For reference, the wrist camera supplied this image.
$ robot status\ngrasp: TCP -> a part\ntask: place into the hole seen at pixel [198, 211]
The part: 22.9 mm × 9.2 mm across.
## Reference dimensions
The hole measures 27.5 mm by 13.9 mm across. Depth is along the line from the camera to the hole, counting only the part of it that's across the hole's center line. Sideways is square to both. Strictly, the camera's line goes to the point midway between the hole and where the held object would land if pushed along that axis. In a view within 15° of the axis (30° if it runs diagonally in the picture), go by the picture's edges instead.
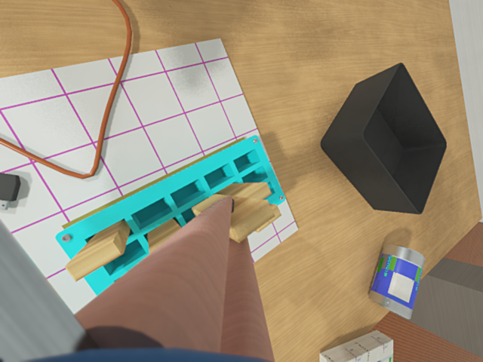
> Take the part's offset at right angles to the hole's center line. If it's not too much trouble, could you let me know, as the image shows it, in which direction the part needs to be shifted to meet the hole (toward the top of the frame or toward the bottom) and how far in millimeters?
Toward the bottom of the frame, 7 mm
